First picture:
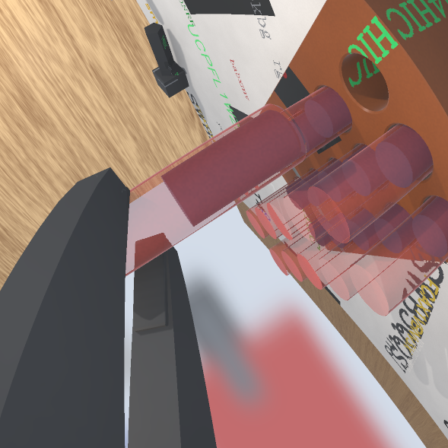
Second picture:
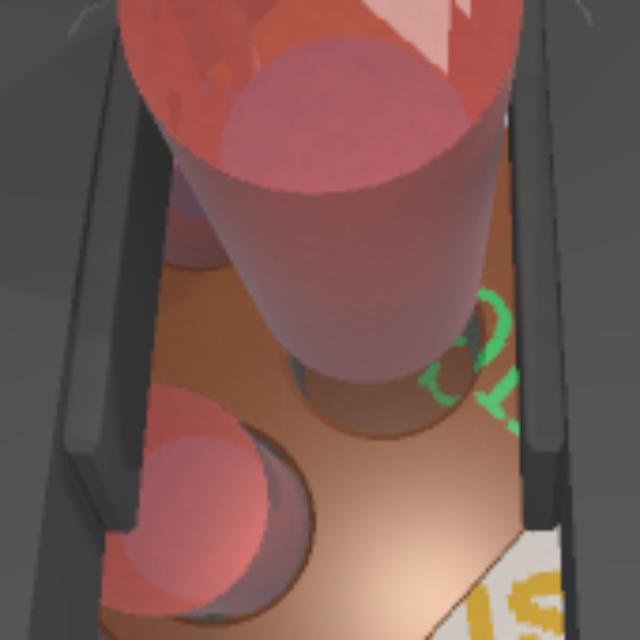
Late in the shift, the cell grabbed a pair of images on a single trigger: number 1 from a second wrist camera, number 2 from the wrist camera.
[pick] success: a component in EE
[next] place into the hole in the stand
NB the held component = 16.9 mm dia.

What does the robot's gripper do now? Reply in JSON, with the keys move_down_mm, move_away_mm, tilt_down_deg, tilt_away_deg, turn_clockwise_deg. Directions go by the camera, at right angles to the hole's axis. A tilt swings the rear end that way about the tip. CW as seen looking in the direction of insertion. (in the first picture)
{"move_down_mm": -0.1, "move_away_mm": -0.3, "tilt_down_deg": 0, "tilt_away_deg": 0, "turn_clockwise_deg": 0}
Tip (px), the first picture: [287, 131]
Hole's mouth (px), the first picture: [362, 83]
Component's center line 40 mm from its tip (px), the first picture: [153, 217]
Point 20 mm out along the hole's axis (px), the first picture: [313, 114]
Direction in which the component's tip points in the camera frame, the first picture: [0.84, -0.54, -0.05]
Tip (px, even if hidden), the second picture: [367, 272]
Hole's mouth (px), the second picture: [381, 336]
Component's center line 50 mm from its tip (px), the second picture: [330, 62]
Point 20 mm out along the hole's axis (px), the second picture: [374, 297]
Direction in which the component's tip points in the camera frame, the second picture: [-0.04, 0.31, 0.95]
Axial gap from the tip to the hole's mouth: 29.4 mm
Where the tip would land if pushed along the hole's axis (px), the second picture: [379, 334]
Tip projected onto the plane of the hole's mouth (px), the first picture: [362, 84]
